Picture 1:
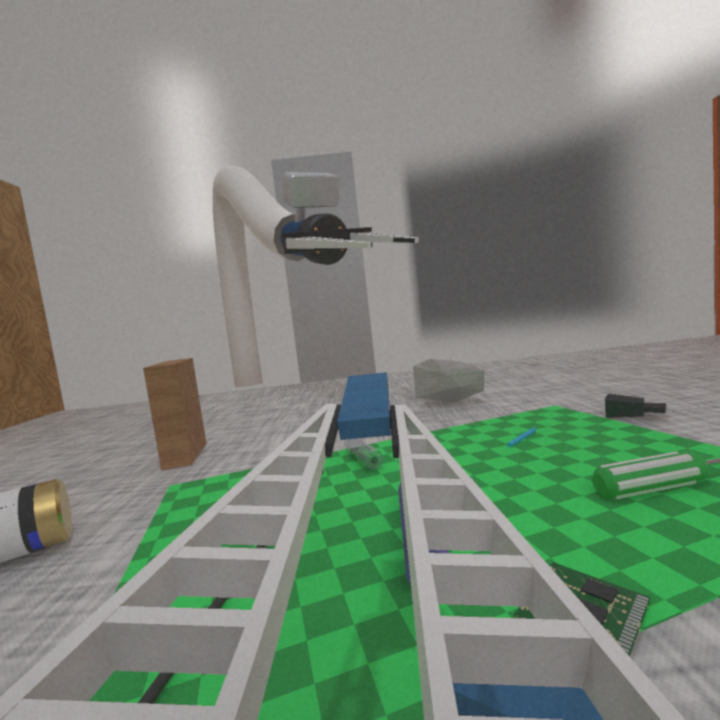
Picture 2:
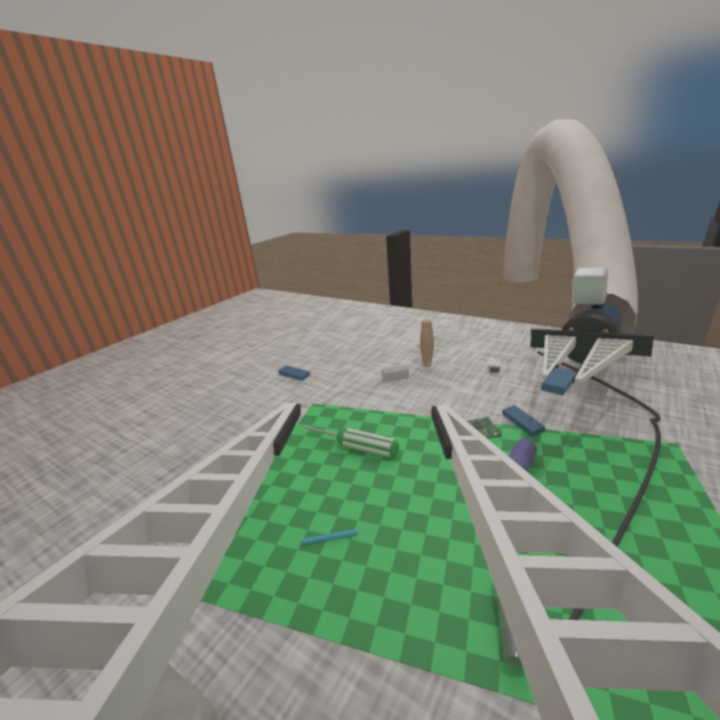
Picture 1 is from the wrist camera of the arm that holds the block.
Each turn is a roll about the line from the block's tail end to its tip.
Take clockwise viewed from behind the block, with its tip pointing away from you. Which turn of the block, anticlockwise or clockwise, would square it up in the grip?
clockwise

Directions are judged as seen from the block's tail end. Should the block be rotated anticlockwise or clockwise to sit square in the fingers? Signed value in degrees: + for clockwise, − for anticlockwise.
7.1

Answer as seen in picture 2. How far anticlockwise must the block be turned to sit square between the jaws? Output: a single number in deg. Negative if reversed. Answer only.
7.1
